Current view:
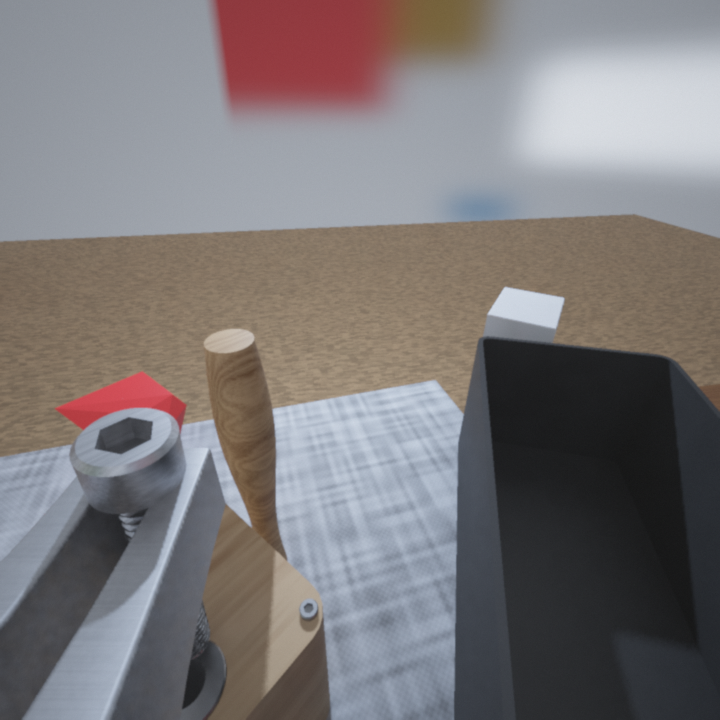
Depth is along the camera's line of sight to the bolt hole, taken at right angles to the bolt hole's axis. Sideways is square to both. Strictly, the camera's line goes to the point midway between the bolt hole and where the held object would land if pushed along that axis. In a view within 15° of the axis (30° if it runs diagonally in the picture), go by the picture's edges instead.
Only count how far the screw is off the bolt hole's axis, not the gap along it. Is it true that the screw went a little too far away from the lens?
Yes
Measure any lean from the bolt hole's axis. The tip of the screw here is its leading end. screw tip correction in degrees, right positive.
3
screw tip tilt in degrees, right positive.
-3
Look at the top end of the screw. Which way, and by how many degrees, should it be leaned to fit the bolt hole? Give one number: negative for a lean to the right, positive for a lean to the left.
+3°
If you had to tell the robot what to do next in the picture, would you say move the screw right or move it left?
I'd say move it left.
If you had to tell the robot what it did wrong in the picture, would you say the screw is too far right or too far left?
I'd say it's too far right.
